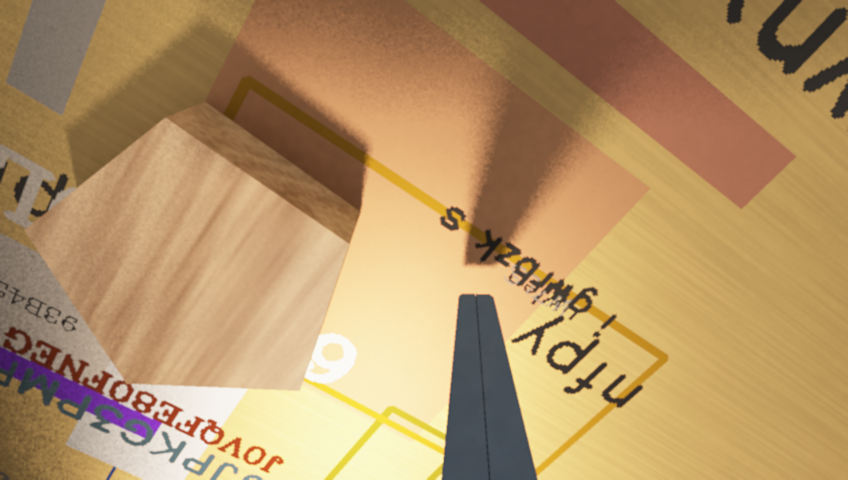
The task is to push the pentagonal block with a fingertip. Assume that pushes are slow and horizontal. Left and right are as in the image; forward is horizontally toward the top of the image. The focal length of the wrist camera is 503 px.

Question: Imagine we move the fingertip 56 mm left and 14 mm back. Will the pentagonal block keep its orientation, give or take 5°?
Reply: No

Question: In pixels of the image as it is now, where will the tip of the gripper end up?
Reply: (235, 348)

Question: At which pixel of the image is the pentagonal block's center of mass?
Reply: (211, 264)
